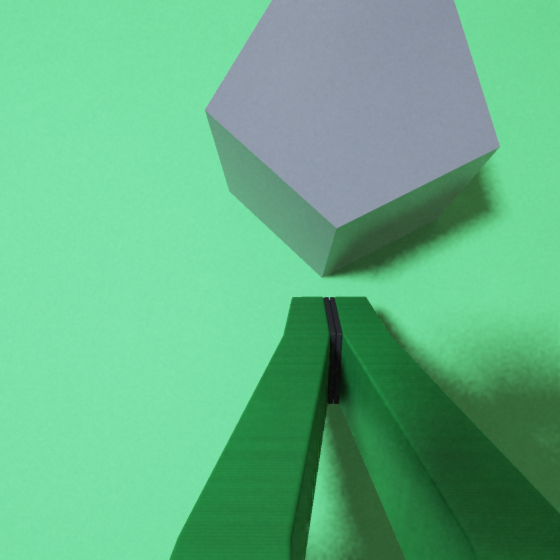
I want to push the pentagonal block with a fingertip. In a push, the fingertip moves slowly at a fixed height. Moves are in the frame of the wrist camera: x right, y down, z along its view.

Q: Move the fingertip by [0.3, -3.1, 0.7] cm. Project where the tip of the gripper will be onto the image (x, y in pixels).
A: [335, 212]

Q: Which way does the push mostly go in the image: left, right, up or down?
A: up

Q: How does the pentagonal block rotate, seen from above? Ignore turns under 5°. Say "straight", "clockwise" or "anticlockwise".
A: straight
